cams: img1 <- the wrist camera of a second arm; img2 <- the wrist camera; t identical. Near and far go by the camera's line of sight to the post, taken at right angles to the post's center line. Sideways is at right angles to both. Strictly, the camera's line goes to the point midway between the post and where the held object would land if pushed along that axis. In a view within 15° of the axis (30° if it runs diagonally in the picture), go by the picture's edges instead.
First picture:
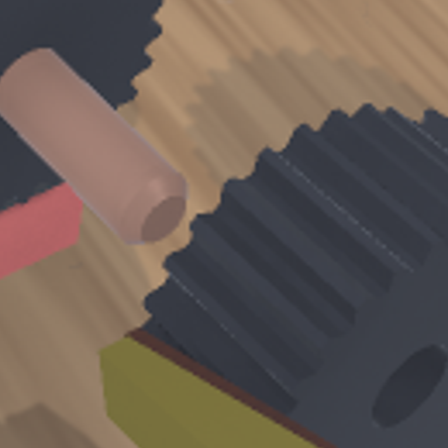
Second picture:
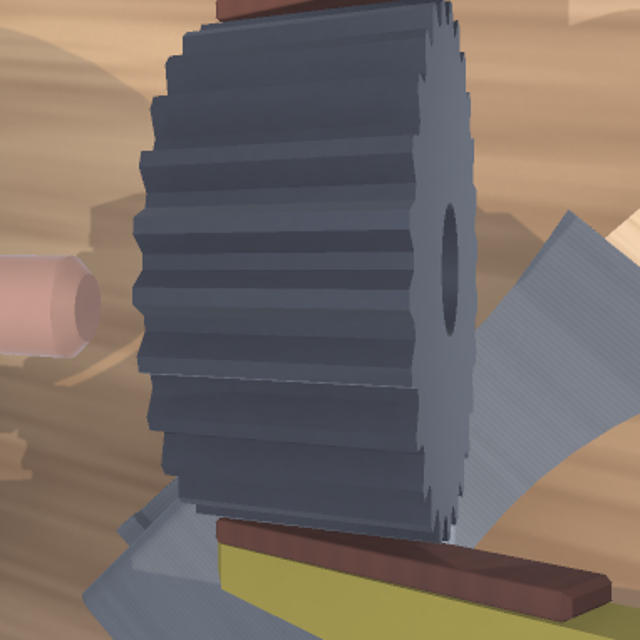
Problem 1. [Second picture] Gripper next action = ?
Shift the gripped item 3.8 mm down in the image and 3.6 mm farther from the camera. Then push it straight on.
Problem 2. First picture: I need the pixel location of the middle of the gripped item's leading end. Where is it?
(280, 266)
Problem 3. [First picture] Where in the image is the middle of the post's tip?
(163, 219)
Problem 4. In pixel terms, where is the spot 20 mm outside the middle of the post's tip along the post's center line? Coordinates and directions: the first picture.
(290, 346)
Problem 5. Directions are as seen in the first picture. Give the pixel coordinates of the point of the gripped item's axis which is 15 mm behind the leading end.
(386, 364)
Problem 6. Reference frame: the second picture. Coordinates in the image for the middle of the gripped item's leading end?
(218, 269)
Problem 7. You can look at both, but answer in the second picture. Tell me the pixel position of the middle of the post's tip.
(88, 307)
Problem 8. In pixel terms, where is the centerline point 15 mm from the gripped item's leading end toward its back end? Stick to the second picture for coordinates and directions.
(406, 269)
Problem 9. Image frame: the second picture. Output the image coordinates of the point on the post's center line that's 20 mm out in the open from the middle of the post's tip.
(304, 316)
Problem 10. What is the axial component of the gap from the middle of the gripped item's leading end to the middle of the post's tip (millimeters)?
13.5 mm
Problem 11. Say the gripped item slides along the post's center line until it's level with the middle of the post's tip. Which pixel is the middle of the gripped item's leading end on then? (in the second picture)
(74, 267)
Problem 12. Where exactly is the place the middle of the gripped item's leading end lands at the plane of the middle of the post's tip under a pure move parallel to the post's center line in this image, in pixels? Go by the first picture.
(194, 184)
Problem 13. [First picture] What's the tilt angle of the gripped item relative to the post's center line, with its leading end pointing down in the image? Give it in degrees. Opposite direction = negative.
1
